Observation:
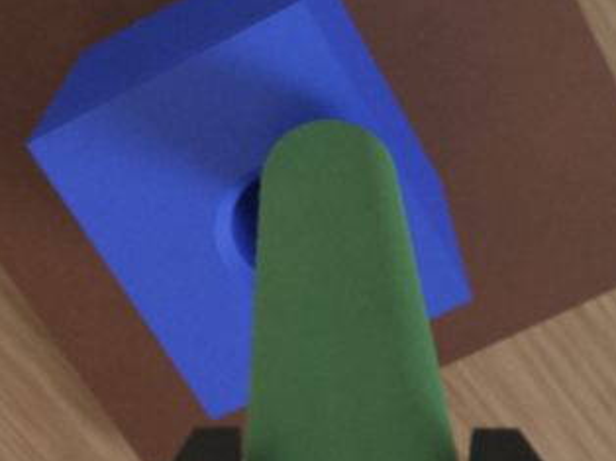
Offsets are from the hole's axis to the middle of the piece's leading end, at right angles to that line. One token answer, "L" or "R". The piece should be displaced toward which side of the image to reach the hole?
L
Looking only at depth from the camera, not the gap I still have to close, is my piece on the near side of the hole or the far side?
It's on the near side.
